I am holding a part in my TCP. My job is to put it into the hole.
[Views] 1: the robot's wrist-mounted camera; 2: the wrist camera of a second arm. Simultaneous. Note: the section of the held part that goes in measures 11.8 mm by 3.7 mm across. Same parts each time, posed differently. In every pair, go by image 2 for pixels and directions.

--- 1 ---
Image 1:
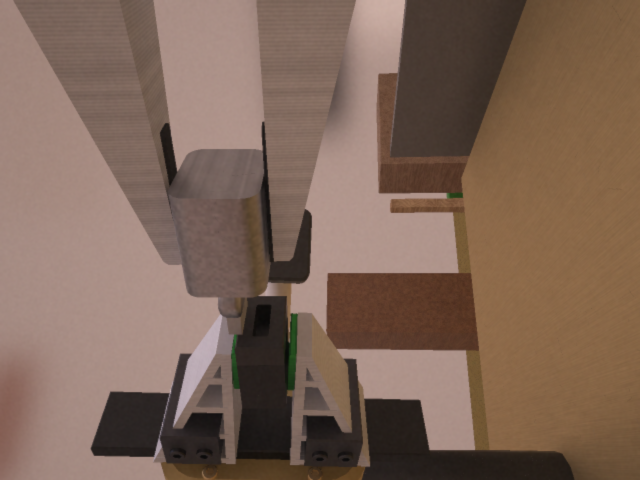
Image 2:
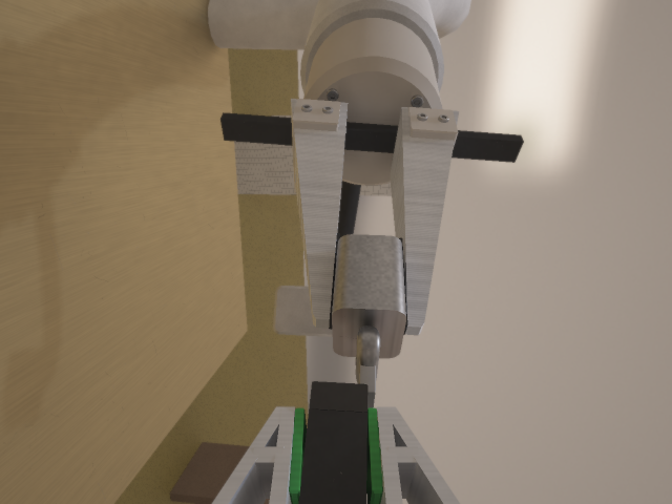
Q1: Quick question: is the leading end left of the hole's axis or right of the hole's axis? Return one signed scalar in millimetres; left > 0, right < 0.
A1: -6.4
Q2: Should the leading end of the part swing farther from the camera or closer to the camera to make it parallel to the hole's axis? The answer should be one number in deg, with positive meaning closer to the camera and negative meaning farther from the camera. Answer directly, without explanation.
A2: 0
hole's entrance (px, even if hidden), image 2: (339, 400)
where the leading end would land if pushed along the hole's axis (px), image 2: (366, 402)

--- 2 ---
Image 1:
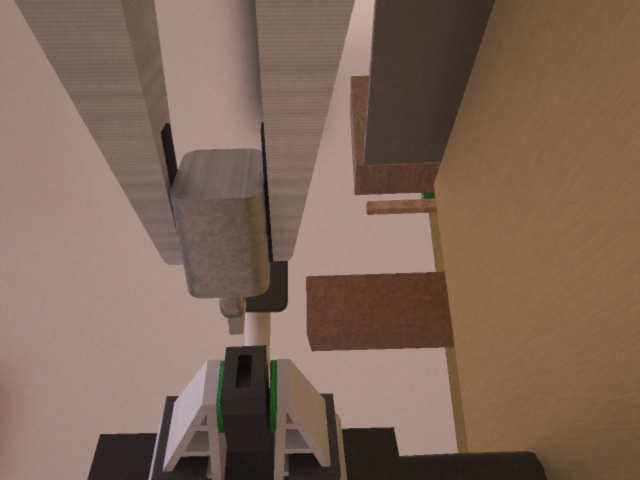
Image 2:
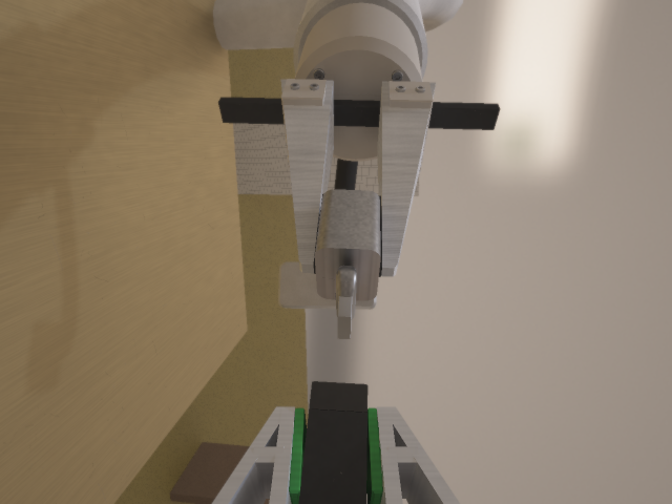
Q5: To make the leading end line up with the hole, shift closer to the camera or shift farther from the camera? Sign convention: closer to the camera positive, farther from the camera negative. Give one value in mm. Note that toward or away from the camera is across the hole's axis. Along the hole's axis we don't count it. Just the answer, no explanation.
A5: 0.0
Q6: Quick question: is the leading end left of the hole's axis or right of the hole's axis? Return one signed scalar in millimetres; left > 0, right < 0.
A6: 0.0
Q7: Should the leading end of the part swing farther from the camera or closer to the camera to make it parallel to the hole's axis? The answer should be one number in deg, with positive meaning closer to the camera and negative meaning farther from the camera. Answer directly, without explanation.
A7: 0
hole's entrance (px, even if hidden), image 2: (339, 400)
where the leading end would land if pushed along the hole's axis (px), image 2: (339, 400)

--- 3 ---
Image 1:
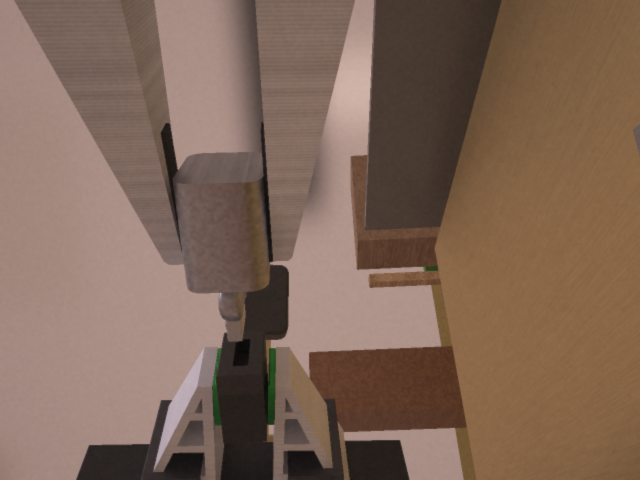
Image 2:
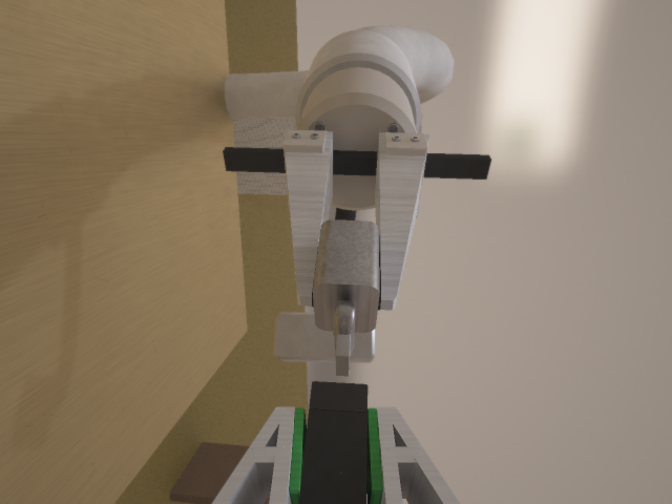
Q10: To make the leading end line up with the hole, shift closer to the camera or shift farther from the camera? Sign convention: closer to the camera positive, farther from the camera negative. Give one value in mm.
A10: 5.4
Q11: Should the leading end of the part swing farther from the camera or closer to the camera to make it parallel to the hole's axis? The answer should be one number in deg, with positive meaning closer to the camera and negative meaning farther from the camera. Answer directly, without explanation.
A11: 0
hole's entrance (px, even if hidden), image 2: (339, 400)
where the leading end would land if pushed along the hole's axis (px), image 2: (339, 410)

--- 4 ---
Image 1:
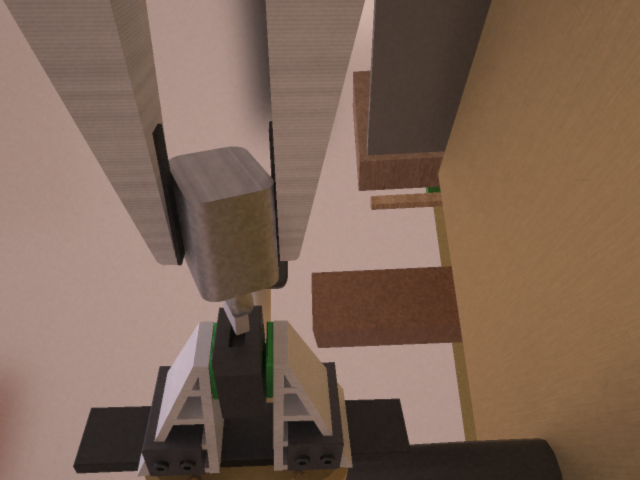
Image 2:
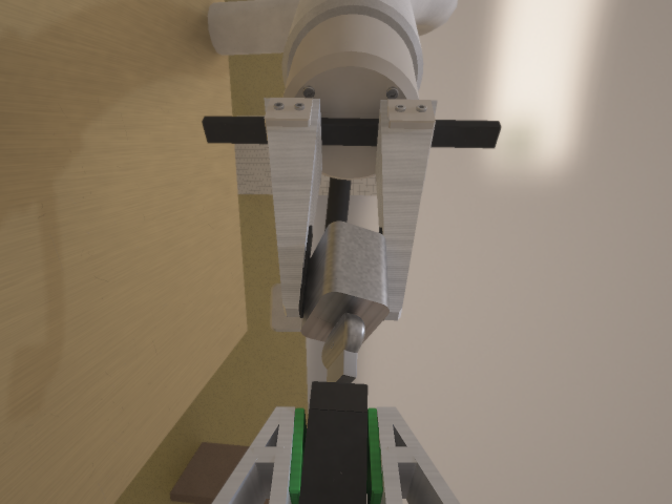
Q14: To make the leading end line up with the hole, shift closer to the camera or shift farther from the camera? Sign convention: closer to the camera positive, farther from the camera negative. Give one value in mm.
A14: -0.1
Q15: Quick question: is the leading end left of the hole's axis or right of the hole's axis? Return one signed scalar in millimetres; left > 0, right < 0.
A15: 0.0
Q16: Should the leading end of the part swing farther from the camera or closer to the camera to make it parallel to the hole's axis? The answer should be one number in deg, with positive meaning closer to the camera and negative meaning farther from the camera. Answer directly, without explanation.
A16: 0
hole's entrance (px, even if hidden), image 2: (339, 400)
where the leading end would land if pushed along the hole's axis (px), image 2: (339, 400)
